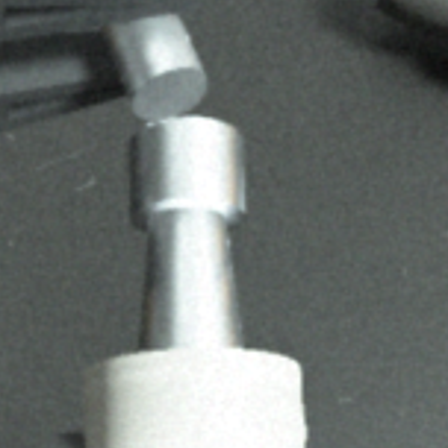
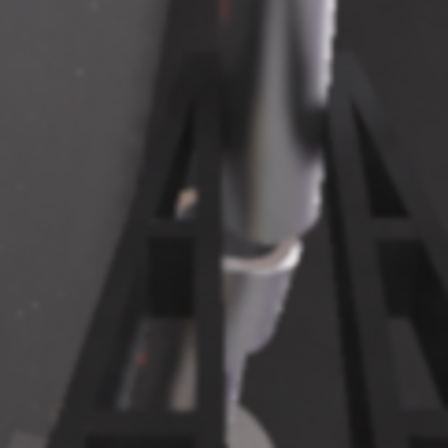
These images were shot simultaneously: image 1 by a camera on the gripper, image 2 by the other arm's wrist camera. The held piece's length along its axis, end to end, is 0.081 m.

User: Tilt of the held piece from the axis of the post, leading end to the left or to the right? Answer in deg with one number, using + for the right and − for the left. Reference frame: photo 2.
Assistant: +13
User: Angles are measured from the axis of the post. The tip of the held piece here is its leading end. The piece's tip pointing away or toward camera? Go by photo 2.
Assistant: away
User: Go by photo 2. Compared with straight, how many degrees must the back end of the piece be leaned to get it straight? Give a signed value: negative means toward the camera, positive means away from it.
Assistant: +17°
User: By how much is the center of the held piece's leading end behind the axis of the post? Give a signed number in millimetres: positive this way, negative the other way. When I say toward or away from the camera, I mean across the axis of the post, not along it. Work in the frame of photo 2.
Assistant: +1
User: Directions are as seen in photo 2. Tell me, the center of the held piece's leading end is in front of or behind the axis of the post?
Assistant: Behind
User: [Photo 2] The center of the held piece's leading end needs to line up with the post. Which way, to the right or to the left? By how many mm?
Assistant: Right, 4 mm
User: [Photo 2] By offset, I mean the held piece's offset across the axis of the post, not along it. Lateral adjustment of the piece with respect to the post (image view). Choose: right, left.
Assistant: Right
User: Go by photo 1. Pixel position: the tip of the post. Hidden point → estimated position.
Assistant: x=170, y=94
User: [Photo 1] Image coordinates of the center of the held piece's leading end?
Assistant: x=185, y=141
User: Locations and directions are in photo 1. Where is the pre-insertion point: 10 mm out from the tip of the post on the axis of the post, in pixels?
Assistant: x=194, y=150
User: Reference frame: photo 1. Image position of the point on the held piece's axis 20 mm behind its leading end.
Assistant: x=189, y=275
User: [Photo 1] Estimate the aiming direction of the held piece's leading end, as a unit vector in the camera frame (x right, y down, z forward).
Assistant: [-0.02, -0.98, 0.18]
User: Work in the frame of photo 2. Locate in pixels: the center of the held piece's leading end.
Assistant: x=229, y=228
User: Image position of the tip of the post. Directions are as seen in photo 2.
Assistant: x=267, y=204
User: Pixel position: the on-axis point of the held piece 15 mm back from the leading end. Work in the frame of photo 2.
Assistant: x=199, y=331
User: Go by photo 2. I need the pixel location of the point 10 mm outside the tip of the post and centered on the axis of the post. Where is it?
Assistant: x=265, y=260
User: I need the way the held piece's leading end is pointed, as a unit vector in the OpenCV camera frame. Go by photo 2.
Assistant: [0.23, -0.89, -0.40]
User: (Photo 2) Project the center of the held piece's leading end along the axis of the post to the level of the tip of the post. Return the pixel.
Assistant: x=230, y=198
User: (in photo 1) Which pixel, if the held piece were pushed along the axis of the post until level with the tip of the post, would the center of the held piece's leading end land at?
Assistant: x=173, y=112
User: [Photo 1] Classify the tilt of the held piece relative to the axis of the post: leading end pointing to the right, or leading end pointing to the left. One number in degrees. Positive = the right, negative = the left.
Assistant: +20
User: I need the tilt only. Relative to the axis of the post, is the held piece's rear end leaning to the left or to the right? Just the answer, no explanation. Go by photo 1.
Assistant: Left
